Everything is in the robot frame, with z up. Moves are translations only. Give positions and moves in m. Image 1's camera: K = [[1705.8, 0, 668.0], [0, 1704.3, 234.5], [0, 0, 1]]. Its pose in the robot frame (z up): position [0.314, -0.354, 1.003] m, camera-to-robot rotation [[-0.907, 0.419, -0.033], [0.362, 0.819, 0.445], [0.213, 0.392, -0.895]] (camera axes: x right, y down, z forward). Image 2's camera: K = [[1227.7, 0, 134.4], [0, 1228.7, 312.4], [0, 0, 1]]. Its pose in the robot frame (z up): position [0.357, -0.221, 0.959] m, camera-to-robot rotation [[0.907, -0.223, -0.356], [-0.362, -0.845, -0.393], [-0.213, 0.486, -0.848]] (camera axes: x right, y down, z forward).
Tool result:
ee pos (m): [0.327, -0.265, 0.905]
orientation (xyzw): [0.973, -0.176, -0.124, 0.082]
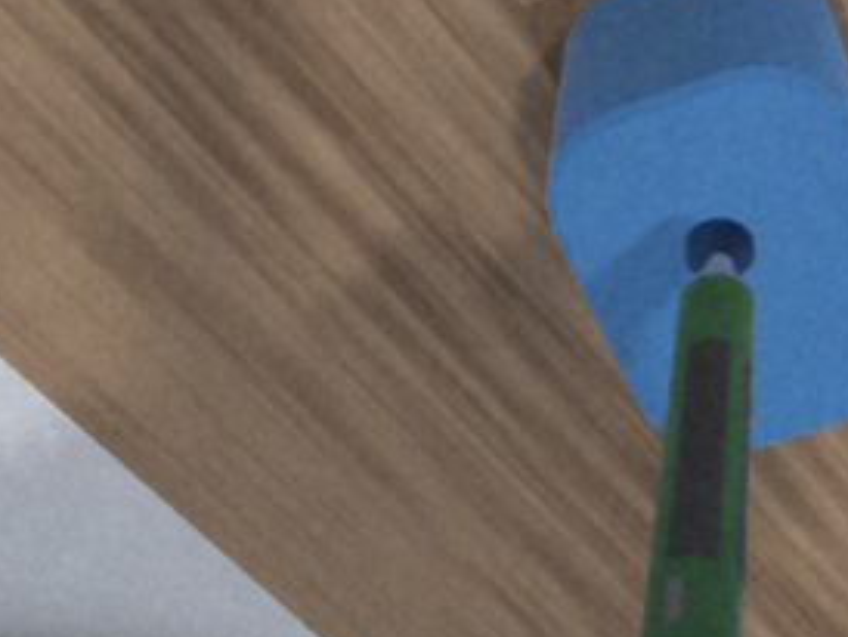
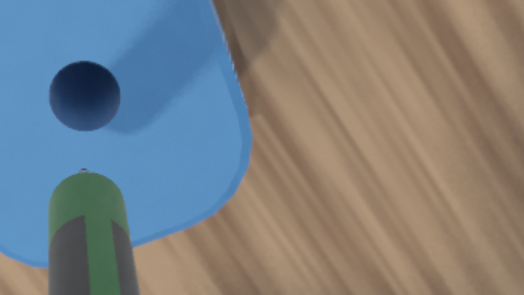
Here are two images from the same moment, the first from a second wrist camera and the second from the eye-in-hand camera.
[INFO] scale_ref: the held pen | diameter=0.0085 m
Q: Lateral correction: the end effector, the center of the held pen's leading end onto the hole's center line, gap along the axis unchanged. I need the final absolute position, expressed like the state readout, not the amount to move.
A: [0.329, -0.259, 0.905]
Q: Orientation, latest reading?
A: [0.973, -0.176, -0.124, 0.082]
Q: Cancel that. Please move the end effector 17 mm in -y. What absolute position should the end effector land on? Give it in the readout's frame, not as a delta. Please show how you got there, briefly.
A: Now at [0.327, -0.265, 0.905]
Move by [0.000, -0.017, 0.000]
x: 0.327 + 0.000 = 0.327
y: -0.265 - 0.017 = -0.282
z: 0.905 + 0.000 = 0.905
Final answer: [0.327, -0.282, 0.905]
